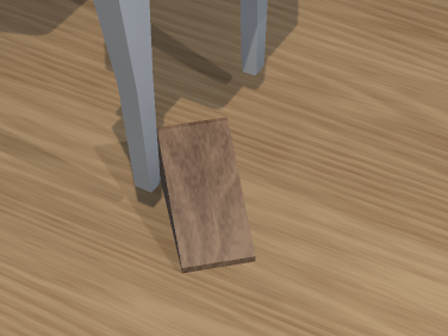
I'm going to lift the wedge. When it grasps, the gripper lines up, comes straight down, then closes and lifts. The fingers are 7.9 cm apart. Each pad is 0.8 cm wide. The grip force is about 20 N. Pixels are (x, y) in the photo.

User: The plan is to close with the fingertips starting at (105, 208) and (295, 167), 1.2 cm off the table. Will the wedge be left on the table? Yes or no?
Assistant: No
